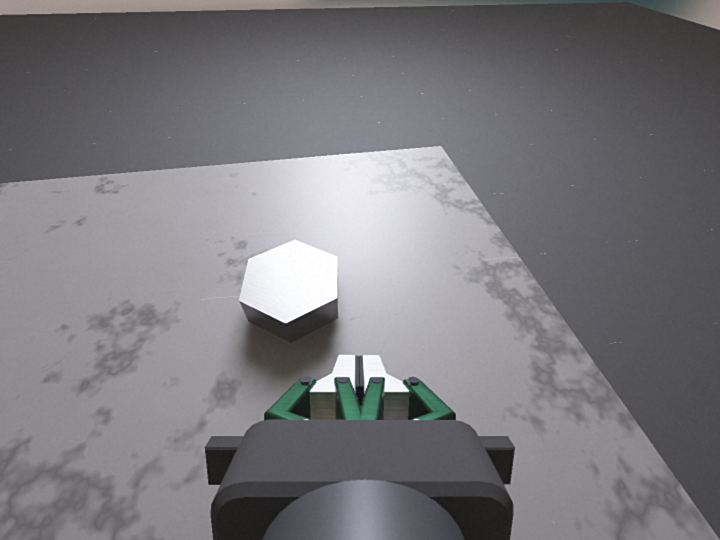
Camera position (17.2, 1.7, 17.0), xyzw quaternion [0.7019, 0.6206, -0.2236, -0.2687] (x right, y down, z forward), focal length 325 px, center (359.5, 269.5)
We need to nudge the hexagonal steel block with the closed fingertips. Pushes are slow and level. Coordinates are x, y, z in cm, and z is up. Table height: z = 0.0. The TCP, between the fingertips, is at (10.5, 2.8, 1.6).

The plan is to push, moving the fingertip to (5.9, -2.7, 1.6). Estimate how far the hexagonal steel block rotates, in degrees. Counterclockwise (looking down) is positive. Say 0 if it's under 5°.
-45
